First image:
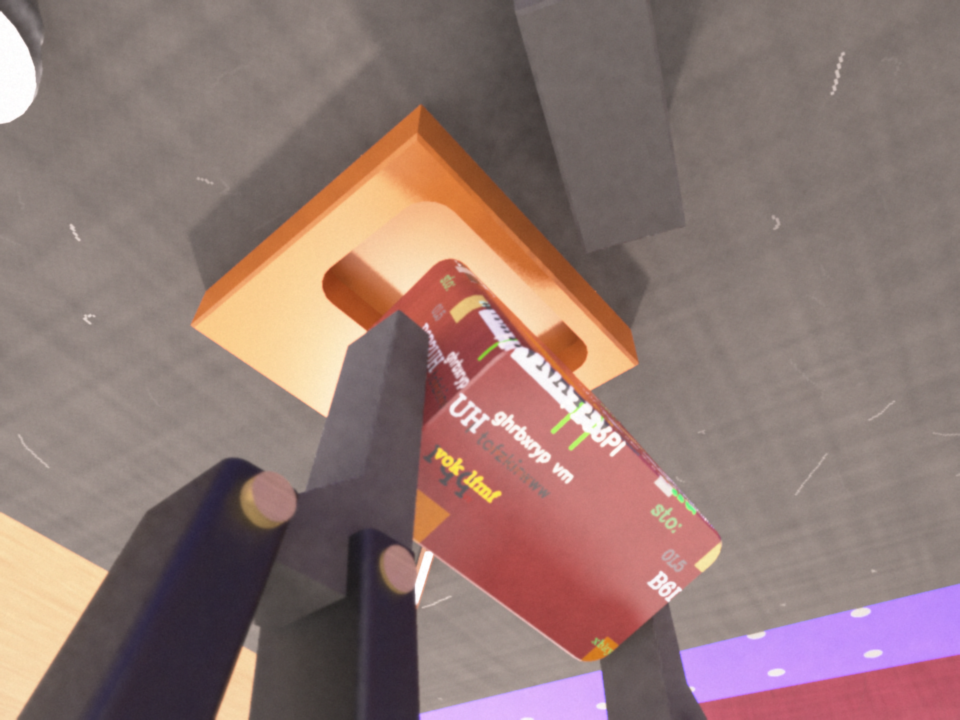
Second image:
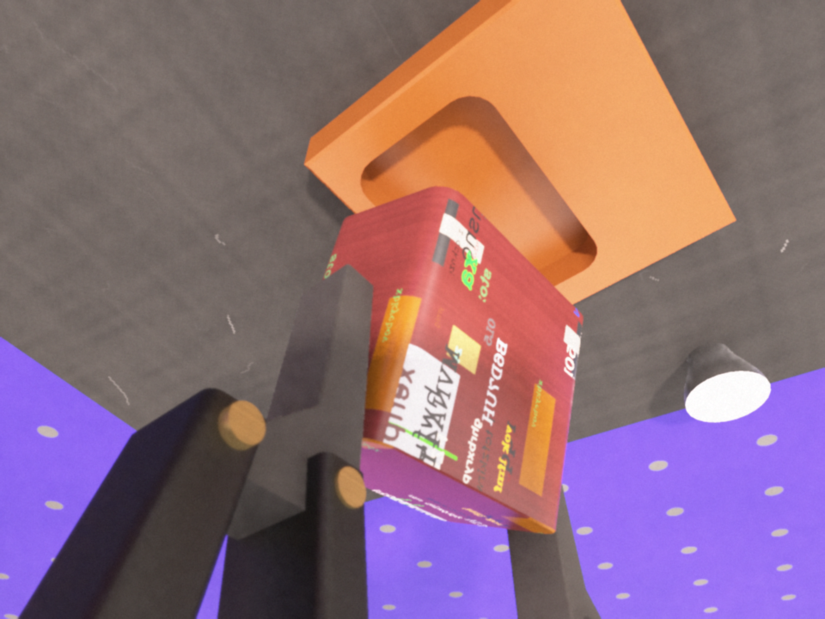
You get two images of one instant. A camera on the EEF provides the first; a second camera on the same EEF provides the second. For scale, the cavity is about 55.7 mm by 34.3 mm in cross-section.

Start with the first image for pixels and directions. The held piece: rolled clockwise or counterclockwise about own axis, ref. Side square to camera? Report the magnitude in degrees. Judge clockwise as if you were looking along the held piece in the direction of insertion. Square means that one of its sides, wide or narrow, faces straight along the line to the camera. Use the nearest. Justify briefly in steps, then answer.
Across its leading end, its midline runs from [431, 440] to [538, 338]
Square to the camera, that would run from [419, 426] to [549, 353]
So it's rolled about 16° counterclockwise
=> Counterclockwise, 16 degrees
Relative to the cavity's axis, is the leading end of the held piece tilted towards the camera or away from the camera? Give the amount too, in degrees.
Away, 21 degrees
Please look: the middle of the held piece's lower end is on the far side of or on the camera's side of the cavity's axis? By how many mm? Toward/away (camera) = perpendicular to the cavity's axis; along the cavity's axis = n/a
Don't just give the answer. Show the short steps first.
The first image: leading end at [484, 390], cavity at [460, 322]
The second image: leading end at [468, 272], cavity at [484, 220]
Let g be the gap along the axis, d the offset away from the first image's camera, and s the offset to the right in the first image
s ≈ 5.1 mm
In the first image it looks 13.0 mm out along the axis: 0.64 g + 0.76 d - 0.02 s = 13.0
In the second image it looks 10.0 mm out along the axis: 0.58 g - 0.79 d - 0.2 s = 10.0
Solving: g = 19.8 mm, d = 0.6 mm
=> Far side, 0.6 mm
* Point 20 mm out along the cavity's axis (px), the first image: [458, 388]
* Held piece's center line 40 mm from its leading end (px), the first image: [548, 503]
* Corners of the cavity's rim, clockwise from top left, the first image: [308, 284], [430, 188], [599, 357], [483, 423]
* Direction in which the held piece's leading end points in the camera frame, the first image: [-0.23, -0.37, 0.90]
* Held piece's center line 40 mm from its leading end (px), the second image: [424, 461]
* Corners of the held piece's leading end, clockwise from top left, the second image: [334, 219], [449, 178], [590, 321], [481, 335]
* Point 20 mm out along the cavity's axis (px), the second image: [492, 276]
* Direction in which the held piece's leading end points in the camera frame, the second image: [0.24, -0.87, 0.44]
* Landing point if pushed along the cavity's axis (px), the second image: [462, 217]
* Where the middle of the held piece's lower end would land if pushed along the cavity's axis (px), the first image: [484, 324]
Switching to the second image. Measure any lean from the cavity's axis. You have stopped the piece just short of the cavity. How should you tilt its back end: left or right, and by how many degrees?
Right, 17°
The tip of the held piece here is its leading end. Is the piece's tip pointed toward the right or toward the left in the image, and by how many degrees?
Toward the right, 17°
